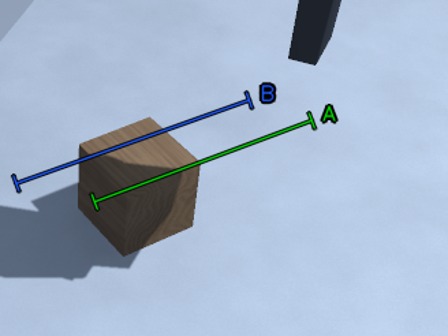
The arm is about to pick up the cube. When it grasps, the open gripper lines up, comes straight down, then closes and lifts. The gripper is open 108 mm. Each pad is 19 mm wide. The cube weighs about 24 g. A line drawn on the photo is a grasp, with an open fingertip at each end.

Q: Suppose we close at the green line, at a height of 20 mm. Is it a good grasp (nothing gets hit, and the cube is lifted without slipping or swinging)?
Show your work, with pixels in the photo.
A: Open fingertips: (94, 201) and (311, 120)
Way in: clear.
The fingers overlap it by 15 mm from their tips.
Width at the pads: 34 mm
Once gripped, the pads press on it head-on.
Weight: about 24 g
Center of mass: (136, 185), 2 mm horizontally from the middle of where it's gripped
The pads can hold that.
Answer: Yes.
